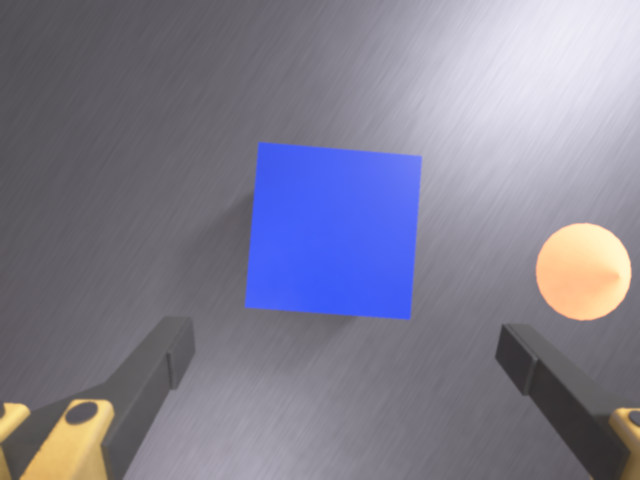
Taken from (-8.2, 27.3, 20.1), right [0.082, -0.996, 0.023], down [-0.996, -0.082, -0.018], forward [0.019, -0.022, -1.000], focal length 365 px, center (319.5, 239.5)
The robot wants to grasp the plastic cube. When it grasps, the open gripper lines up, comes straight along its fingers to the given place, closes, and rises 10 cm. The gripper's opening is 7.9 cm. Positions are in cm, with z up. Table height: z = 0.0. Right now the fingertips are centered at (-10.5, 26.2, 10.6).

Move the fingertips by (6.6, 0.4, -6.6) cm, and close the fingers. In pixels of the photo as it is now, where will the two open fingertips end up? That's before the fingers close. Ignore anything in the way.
(246, 148) and (423, 154)

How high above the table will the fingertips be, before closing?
3.9 cm

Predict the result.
It's held firmly, and lifts cleanly.

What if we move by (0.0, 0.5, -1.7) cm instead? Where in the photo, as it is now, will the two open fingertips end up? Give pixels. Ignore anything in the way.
(197, 319) and (454, 325)

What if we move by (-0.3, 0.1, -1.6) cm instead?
(207, 330) and (467, 335)

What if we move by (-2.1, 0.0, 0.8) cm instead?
(175, 432) and (509, 436)

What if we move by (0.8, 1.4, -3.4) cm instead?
(187, 285) and (411, 290)
